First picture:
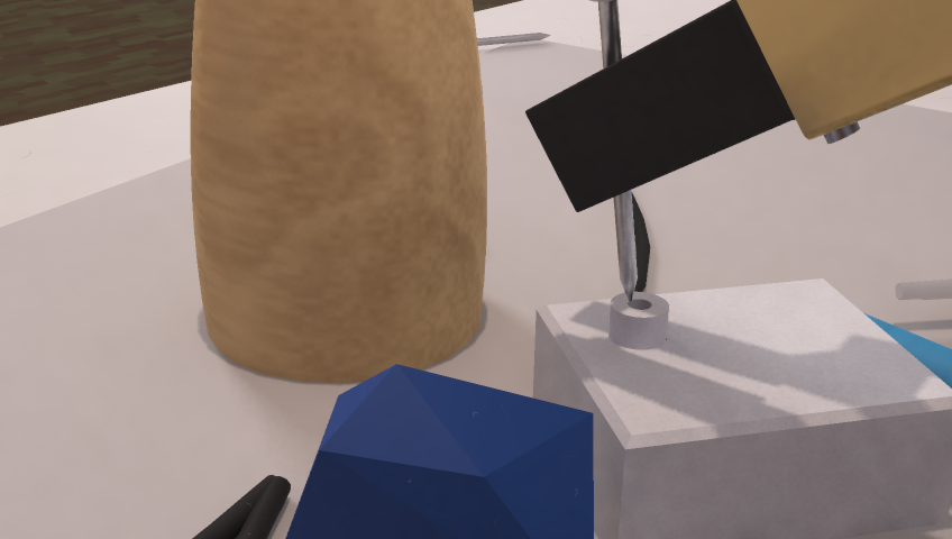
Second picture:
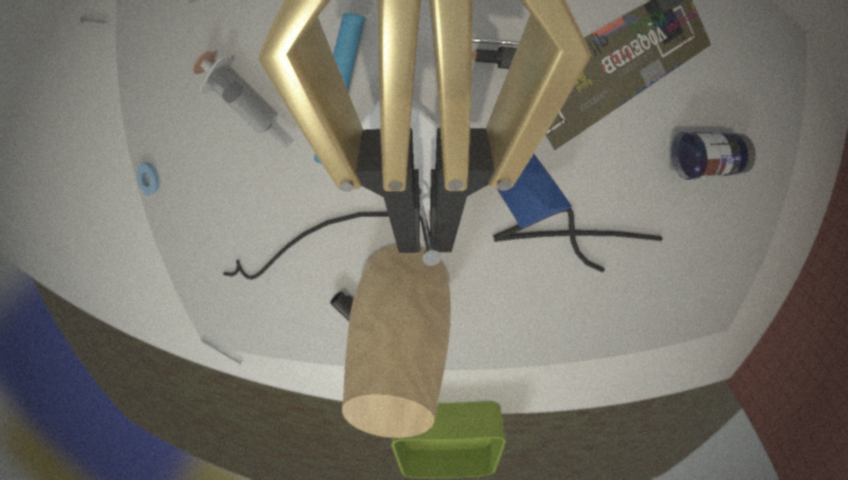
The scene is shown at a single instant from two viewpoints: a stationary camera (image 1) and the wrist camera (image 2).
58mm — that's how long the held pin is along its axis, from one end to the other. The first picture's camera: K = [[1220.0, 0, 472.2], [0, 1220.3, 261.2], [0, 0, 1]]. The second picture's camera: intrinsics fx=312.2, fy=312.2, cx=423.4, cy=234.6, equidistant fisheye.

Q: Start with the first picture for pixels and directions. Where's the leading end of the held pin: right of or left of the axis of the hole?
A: left
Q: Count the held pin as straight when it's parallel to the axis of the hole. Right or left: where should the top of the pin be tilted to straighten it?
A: right
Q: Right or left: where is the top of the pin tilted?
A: left
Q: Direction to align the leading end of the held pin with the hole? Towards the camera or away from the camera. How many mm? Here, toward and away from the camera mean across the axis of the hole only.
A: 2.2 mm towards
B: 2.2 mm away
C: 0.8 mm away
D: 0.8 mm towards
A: D
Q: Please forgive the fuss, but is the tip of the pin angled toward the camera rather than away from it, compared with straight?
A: No
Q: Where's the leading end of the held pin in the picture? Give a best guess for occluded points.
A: (630, 300)
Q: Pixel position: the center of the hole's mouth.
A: (639, 304)
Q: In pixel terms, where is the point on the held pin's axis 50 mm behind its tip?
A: (610, 37)
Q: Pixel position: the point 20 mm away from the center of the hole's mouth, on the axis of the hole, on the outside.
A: (647, 201)
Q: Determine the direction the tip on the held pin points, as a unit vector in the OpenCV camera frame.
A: [0.12, 0.87, 0.47]
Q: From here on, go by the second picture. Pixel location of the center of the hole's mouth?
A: (418, 191)
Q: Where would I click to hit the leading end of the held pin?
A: (418, 195)
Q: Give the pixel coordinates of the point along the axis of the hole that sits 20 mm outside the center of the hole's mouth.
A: (416, 205)
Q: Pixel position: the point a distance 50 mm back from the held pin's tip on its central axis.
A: (429, 246)
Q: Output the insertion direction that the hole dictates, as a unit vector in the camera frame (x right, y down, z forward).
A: [0.03, -0.46, 0.89]
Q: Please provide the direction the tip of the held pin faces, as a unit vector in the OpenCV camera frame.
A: [-0.10, -0.52, 0.85]
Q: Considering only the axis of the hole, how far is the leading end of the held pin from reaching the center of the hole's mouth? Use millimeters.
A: 0.2 mm
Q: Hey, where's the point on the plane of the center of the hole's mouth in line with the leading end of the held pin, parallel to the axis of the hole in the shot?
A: (418, 194)
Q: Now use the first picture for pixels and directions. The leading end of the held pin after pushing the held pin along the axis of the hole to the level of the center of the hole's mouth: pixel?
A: (630, 301)
